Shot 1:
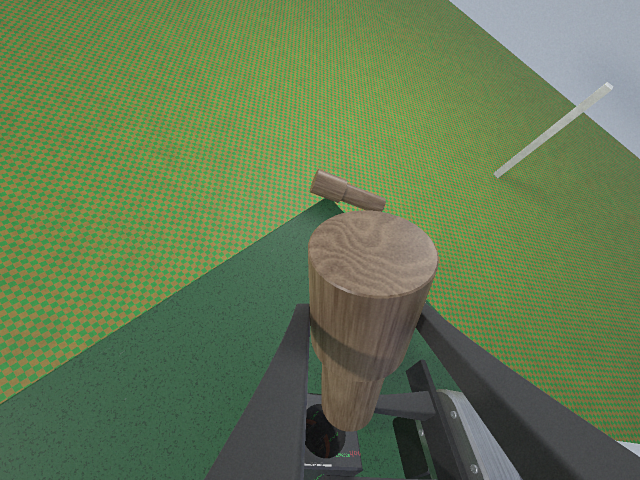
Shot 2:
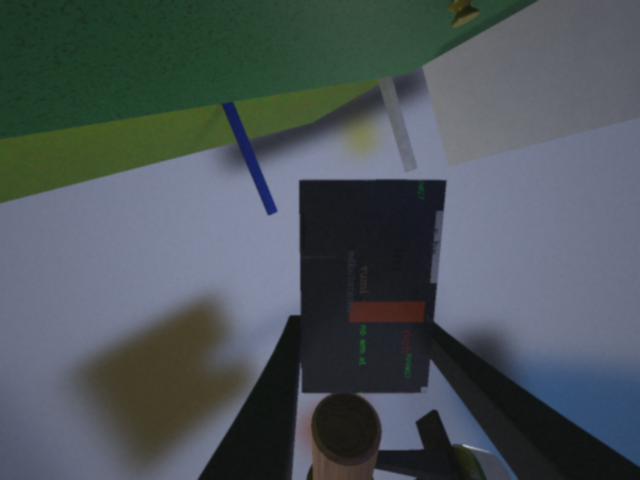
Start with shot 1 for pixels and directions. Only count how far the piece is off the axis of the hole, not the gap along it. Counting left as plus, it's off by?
-3 mm
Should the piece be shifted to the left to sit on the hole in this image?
Yes
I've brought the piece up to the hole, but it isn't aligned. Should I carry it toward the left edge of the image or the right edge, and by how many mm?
The left edge, 3 mm
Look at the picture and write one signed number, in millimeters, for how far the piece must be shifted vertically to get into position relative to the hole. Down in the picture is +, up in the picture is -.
+4 mm
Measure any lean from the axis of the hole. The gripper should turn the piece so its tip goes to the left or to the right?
So the tip goes to the left.
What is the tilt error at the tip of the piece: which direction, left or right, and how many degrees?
Right, 21°
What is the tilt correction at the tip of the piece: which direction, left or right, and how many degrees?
Left, 21°
